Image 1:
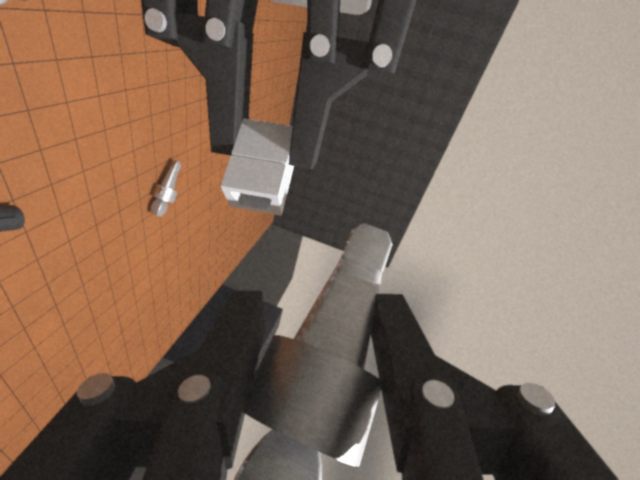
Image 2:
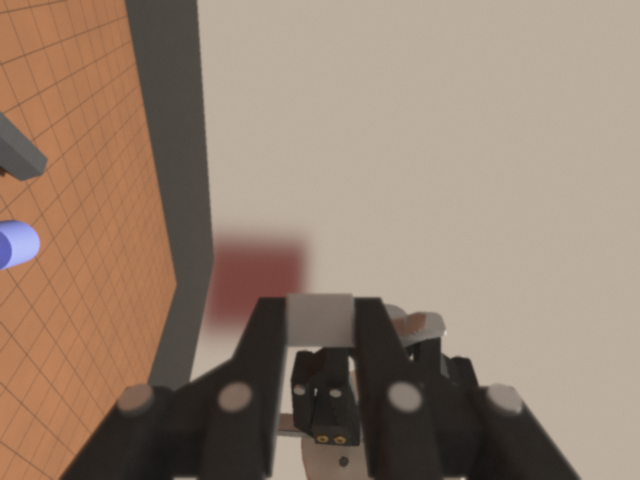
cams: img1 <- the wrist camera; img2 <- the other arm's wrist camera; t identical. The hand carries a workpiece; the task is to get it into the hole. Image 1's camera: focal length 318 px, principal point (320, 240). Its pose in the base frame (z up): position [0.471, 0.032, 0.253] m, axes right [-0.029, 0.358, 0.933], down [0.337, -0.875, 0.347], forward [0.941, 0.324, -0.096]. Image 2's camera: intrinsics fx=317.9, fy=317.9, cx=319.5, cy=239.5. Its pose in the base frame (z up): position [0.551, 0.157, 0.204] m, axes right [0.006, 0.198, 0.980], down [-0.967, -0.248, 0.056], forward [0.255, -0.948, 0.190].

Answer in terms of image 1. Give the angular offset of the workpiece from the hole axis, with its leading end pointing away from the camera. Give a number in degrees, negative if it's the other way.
4

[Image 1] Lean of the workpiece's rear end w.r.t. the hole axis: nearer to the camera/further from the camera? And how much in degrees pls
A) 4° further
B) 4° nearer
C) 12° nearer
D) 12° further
B

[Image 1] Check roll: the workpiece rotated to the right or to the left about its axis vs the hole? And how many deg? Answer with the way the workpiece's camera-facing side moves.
Left, 2°

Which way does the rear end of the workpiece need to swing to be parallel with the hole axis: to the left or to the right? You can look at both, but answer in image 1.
Right

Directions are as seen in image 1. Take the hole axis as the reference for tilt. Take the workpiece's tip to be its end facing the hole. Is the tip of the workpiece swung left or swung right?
It's swung right.

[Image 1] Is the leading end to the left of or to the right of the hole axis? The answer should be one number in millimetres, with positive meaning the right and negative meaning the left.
34.5

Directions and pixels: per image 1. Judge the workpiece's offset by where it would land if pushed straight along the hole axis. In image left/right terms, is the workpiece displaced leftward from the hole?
No

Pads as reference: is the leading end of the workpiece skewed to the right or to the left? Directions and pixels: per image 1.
Right

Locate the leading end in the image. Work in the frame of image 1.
(373, 231)

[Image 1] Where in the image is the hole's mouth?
(252, 201)

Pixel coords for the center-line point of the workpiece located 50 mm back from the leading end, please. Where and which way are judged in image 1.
(300, 426)

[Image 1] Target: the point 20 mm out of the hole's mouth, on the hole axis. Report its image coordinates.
(233, 269)

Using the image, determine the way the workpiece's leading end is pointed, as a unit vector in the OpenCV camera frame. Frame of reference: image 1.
[0.38, -0.82, 0.44]

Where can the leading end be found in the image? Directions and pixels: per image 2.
(434, 322)

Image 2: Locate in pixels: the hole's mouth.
(319, 324)

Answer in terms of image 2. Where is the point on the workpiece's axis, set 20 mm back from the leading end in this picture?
(404, 329)

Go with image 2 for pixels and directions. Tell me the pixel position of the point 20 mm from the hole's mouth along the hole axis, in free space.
(319, 327)

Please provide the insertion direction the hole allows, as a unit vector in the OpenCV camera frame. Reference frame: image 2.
[0.00, -0.30, -0.95]

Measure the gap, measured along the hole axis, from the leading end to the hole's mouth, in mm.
2.5 mm

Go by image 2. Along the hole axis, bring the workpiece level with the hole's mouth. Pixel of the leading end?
(437, 321)

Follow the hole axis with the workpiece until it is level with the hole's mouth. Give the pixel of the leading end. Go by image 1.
(374, 223)

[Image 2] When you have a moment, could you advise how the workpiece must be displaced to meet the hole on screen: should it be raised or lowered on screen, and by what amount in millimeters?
Lowered, 0.9 mm

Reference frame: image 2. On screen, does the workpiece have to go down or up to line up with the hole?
Down
